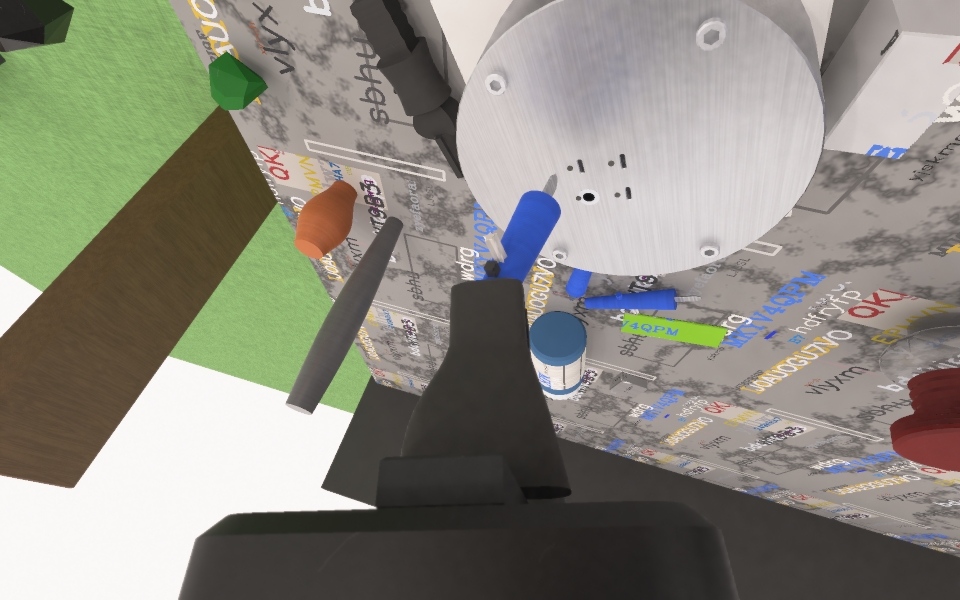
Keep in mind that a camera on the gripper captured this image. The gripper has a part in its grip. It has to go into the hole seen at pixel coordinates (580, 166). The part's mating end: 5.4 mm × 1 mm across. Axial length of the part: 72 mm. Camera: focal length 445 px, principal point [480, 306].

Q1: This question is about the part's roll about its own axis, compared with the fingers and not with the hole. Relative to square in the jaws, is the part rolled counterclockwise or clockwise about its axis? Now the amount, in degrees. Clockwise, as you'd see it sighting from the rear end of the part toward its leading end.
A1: 15 degrees counterclockwise
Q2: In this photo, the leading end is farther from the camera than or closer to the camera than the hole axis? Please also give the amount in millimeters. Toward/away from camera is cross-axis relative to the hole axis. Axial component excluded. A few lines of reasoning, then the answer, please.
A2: Leading end at [556, 176], hole at [580, 166]
Gap along the axis ≈ 10.8 mm
Pushed straight in, it lands at [562, 154]
Its miss has a component of 7.3 px closer to the camera
Scale that way ≈ 2.38 px/mm
Offset = 7.3 / 2.38 = 3.1 mm
=> 3.1 mm closer
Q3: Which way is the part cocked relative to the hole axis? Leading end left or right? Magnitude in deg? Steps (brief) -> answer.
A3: Leading end at [556, 176]
30 mm back along its center line: [522, 242]
If it were straight, that would be at [535, 246]
The difference has a component of 13.9 px left
At about 3.41 px/mm, that's 13.9 / 3.41 = 4.1 mm
Its rear end leans asin(4.1 / 30) = 8° that way, so its leading end points right
=> 8 degrees right
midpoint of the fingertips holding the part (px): [492, 301]
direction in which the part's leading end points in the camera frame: [0.41, -0.78, 0.46]
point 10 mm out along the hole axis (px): [575, 187]
